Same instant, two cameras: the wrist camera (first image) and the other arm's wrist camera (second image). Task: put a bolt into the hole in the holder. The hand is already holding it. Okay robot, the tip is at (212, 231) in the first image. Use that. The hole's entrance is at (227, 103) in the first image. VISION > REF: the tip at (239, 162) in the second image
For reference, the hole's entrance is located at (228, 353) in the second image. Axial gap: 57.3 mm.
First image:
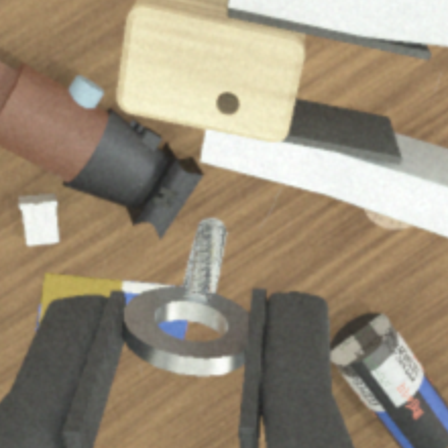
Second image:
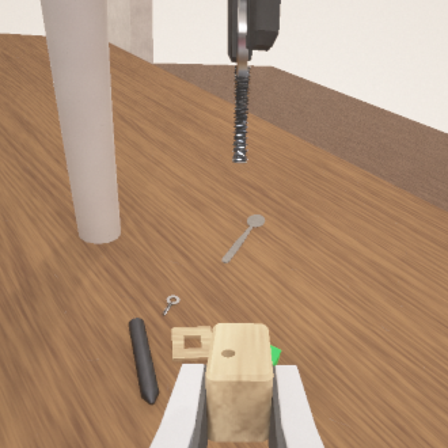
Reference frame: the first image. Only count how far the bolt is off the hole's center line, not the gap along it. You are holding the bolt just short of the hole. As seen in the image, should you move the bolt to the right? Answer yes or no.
No
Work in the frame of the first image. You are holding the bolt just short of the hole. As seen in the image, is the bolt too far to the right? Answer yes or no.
Yes
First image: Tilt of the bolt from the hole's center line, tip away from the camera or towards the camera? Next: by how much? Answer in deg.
Away, 1°
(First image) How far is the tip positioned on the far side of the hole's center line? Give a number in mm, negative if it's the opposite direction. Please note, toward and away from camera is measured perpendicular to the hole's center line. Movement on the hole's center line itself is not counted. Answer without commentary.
-2.6
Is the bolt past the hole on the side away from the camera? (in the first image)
No
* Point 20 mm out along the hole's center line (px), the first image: (219, 143)
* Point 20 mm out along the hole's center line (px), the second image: (228, 295)
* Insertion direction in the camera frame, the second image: [-0.04, 0.91, 0.41]
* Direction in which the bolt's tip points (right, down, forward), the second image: [-0.05, 0.92, 0.40]
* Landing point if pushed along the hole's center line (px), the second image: (236, 355)
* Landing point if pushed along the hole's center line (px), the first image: (238, 92)
